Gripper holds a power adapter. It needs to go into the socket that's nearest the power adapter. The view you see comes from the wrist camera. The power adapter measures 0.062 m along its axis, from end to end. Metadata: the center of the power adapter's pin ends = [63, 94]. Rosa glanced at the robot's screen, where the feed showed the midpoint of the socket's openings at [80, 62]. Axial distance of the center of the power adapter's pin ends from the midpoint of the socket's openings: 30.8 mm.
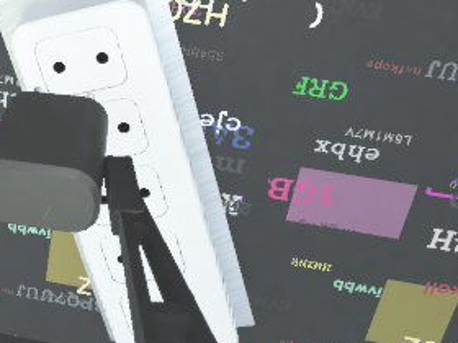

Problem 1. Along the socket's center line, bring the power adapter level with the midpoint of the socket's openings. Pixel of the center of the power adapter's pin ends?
[69, 56]
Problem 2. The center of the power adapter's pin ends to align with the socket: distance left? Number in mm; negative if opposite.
-5
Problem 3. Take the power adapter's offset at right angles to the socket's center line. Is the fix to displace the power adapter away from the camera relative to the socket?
Yes
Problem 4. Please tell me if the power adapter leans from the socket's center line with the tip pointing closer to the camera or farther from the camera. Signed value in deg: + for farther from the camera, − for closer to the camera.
4
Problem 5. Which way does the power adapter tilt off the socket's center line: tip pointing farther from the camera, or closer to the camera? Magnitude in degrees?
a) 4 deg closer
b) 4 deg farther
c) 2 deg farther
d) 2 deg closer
b
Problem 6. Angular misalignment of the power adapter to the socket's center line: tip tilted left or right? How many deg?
right, 3 deg
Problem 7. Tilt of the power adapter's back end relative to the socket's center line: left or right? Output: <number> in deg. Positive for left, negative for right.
3
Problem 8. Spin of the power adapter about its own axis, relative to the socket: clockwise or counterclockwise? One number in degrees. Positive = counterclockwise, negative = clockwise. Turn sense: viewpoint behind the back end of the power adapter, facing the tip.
-18
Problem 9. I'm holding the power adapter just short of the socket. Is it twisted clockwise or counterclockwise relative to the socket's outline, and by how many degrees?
Clockwise, 18 degrees.
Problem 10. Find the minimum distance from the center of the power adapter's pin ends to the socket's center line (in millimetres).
6 mm
